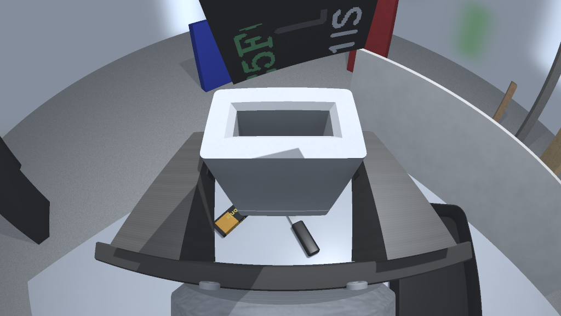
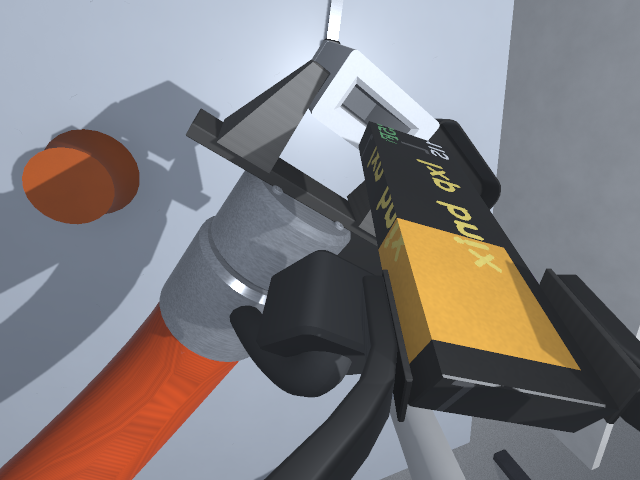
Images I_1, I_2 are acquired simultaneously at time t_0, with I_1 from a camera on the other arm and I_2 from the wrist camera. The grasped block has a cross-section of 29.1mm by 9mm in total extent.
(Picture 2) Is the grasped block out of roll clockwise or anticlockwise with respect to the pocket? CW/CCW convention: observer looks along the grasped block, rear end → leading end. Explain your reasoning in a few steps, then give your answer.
Across its leading end, its midline runs from (397, 158) to (409, 134)
Matched to the pocket, that would run from (393, 156) to (412, 136)
So it's rolled about 19° anticlockwise
=> Anticlockwise
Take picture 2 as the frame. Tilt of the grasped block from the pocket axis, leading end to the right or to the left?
Right
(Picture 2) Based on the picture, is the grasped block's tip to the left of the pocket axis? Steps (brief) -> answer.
Leading end at (403, 146), pocket at (378, 119)
Gap along the axis ≈ 25.3 mm
Pushed straight in, it lands at (380, 126)
Its miss has a component of 3.1 px to the right
Scale that way ≈ 2.42 px/mm
Offset = 3.1 / 2.42 = 1.3 mm
=> No
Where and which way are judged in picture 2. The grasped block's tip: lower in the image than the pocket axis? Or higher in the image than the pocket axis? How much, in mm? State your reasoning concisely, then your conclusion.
Leading end at (403, 146), pocket at (378, 119)
Gap along the axis ≈ 25.3 mm
Pushed straight in, it lands at (380, 126)
Its miss has a component of 7.0 px toward the bottom of the picture
Scale that way ≈ 2.58 px/mm
Offset = 7.0 / 2.58 = 2.7 mm
=> Lower, 2.7 mm
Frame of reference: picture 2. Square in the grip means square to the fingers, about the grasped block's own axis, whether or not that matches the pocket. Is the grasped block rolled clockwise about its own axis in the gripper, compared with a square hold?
Yes
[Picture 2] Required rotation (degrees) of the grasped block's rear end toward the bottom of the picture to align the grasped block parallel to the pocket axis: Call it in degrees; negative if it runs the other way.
-6
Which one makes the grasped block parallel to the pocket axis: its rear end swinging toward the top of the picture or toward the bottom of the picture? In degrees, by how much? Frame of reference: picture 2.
Up, 6°
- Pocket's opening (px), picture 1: (283, 118)
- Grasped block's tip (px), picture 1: (295, 49)
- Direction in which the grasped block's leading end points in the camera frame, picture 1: [0.08, 0.32, 0.95]
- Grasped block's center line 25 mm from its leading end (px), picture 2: (419, 184)
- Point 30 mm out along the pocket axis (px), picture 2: (405, 142)
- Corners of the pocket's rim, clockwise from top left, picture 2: (357, 84), (412, 130), (396, 150), (340, 108)
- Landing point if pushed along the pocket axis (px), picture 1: (292, 121)
